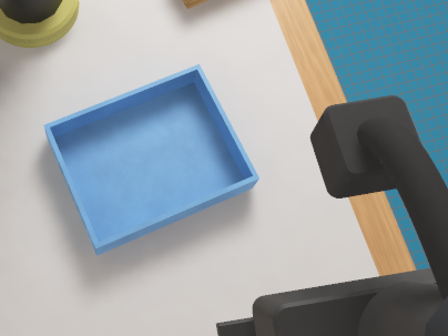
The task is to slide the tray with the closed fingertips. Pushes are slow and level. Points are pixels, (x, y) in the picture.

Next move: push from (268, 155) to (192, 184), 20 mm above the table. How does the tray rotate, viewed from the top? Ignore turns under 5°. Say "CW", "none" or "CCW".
CW

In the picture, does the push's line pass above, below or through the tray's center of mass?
Below it

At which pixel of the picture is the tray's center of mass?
(149, 159)

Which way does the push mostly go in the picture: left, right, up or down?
left
